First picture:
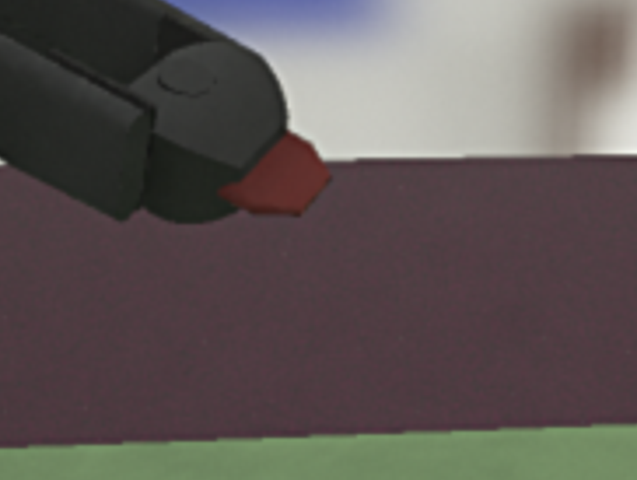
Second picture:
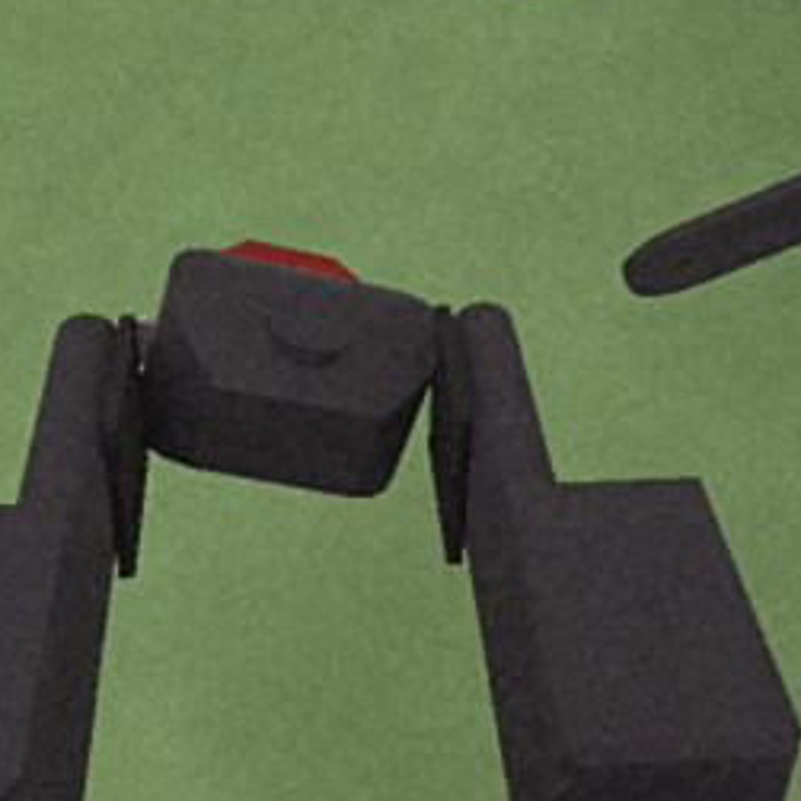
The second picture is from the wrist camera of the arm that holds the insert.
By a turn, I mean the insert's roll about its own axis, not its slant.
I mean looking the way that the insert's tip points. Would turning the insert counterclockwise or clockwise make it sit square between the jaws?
counterclockwise
